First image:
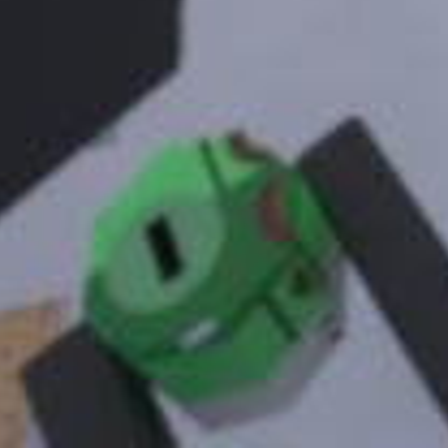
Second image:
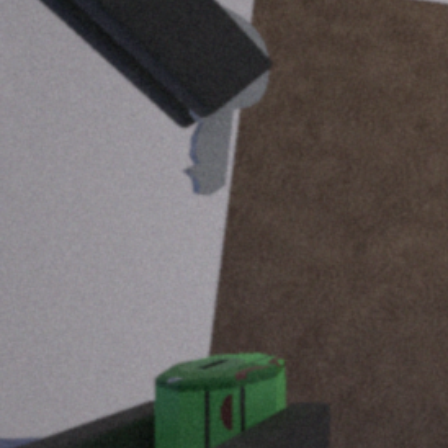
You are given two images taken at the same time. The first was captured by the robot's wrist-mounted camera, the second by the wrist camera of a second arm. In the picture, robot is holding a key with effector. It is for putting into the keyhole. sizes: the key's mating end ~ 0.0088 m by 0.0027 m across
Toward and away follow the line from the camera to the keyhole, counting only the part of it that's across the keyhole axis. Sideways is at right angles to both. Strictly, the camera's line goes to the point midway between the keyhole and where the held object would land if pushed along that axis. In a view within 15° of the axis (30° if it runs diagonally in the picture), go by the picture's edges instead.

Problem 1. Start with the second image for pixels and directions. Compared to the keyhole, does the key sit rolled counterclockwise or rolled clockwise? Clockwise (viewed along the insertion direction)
clockwise
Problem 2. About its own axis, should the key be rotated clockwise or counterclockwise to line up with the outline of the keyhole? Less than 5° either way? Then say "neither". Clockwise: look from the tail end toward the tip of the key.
counterclockwise
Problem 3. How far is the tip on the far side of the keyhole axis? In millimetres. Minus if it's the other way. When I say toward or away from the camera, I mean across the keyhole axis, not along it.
-10
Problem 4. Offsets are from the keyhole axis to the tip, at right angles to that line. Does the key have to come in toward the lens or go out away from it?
out
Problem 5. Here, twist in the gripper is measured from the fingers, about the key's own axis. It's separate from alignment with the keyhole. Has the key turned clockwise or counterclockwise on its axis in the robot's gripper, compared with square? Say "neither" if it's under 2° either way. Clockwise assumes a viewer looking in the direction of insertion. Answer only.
counterclockwise
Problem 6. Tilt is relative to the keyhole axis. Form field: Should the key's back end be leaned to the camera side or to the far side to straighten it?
The back end should be leaned 3° to the camera side.
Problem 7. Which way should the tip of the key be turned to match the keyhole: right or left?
Right
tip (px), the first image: (106, 136)
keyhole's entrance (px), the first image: (164, 249)
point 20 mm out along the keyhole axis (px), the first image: (112, 184)
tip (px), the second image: (202, 194)
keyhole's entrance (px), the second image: (213, 364)
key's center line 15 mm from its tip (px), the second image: (209, 132)
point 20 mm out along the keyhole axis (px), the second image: (212, 287)
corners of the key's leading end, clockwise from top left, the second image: (193, 193), (199, 193), (211, 195), (204, 195)
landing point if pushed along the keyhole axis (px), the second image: (203, 374)
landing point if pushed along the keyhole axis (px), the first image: (222, 285)
